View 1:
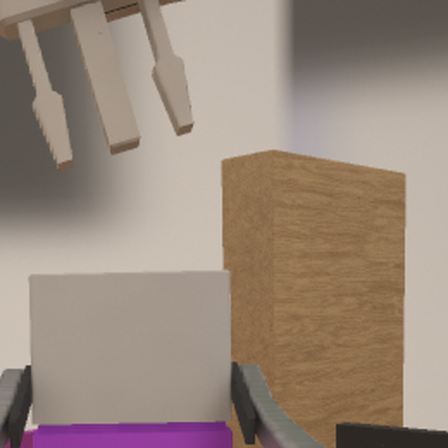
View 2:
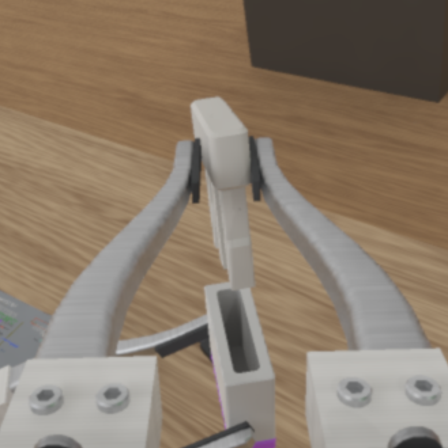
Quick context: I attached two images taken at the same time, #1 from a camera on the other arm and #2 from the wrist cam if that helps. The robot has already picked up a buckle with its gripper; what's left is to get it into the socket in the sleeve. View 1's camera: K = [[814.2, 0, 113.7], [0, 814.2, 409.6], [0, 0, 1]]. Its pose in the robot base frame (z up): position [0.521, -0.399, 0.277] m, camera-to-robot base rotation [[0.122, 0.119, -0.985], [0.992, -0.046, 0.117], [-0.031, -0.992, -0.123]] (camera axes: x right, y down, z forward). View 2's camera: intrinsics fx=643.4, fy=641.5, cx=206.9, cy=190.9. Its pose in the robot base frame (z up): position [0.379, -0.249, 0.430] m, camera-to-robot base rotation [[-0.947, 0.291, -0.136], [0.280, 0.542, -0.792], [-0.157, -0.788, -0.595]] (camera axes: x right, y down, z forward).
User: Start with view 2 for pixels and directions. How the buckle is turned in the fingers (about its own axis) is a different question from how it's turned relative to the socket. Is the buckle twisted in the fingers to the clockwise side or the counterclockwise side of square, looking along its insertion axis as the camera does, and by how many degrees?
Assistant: the counterclockwise side, 9.4 degrees
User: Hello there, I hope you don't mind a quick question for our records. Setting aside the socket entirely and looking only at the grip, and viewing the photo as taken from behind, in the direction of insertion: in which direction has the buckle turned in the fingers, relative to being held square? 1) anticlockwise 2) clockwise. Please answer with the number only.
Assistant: 1
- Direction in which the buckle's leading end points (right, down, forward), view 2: [0.12, 0.92, 0.37]
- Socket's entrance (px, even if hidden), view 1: x=129, y=276
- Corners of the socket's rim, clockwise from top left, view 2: x=215, y=290, x=239, y=287, x=261, y=369, x=234, y=374
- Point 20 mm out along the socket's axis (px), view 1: x=127, y=176
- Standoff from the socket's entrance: 25.7 mm
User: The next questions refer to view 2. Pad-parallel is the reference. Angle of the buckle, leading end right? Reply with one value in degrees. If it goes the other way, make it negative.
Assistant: 4.2
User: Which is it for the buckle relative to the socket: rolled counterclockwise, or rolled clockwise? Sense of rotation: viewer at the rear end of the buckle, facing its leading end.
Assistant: Counterclockwise
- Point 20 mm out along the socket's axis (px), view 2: x=233, y=279
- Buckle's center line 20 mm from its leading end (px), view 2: x=225, y=196
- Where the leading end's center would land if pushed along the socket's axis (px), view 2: x=237, y=326
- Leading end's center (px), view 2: x=233, y=263
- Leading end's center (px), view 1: x=125, y=147
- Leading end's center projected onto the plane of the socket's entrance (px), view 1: x=127, y=276
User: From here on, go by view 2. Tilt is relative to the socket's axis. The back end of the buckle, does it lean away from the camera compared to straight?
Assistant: Yes
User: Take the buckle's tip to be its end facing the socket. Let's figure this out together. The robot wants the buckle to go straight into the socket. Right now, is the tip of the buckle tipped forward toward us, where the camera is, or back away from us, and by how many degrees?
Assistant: Forward toward us, 15.3 degrees.
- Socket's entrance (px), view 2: x=236, y=327
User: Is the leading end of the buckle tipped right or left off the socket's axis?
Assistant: Right
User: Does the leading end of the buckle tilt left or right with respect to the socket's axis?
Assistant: Right
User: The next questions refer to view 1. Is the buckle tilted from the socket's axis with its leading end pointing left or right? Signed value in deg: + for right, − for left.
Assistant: 15.5
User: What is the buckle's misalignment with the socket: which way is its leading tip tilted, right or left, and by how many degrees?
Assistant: Right, 15.5 degrees
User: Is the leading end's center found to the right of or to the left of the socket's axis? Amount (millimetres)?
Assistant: Left, 0.3 mm
